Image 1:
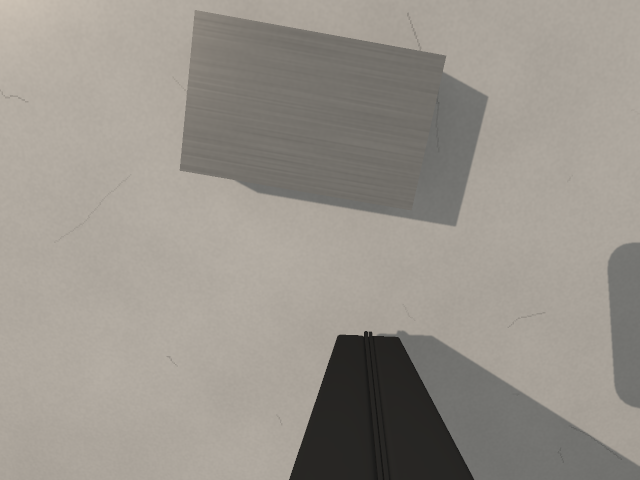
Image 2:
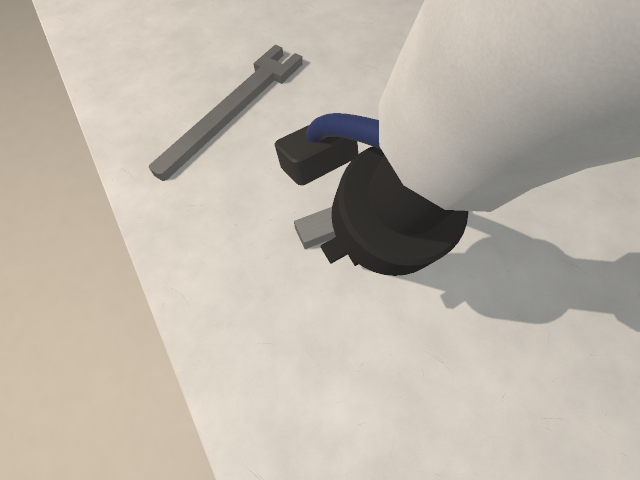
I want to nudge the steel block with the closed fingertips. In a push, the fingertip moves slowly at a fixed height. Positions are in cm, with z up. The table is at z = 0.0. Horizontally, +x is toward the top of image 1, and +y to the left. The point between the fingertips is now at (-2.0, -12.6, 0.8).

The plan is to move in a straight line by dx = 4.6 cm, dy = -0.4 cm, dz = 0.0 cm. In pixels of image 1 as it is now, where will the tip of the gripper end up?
(396, 123)

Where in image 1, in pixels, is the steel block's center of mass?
(309, 114)

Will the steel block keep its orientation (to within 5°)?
No
